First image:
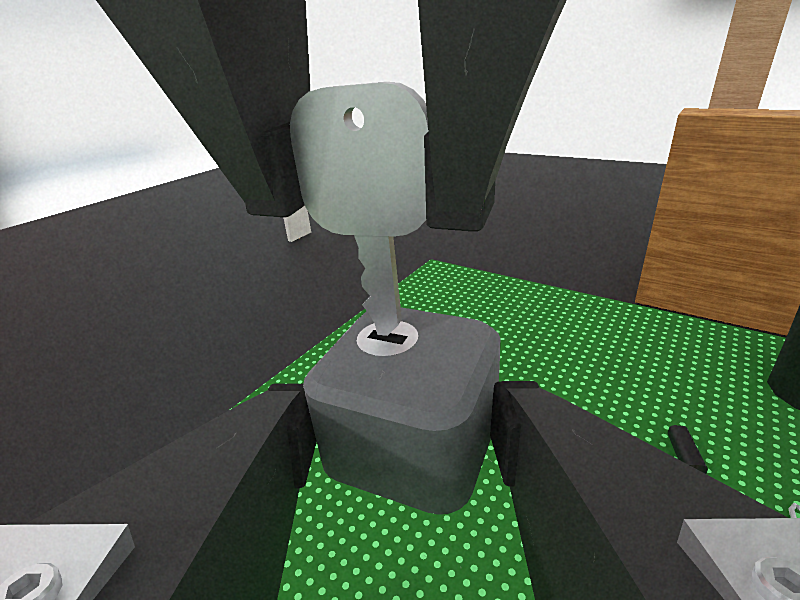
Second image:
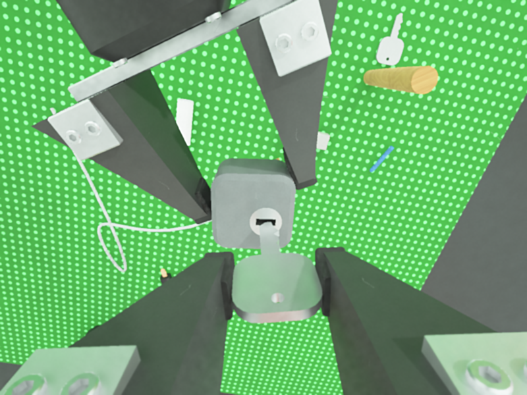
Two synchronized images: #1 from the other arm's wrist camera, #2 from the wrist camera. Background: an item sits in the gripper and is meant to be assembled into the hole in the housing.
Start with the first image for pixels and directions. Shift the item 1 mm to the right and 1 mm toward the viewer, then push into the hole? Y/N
No. Swing the item's rear end 2° toward the viewer, pivoting on its tip. Turn it 5° clockwise, as seen from its rear end. Then make that move, and push it straight in.
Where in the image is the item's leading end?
(384,332)
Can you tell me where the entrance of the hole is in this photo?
(387,337)
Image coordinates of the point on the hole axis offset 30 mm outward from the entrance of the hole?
(373,210)
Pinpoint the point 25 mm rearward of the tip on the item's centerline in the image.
(371,228)
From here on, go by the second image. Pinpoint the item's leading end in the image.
(268,224)
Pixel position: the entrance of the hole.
(265,222)
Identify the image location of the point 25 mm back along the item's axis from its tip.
(272,259)
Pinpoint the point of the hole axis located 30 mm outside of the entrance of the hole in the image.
(268,262)
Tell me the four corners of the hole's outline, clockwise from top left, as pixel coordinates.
(255,218), (276,219), (275,225), (255,225)
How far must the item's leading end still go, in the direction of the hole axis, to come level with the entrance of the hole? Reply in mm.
1 mm
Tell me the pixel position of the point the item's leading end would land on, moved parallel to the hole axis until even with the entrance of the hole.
(268,224)
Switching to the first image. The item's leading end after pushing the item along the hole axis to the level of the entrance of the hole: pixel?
(384,333)
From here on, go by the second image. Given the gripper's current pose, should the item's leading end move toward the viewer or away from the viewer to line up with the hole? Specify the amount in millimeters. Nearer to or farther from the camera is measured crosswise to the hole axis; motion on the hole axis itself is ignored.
toward, 1 mm
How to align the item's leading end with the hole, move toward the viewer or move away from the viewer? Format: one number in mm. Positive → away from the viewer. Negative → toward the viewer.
-1
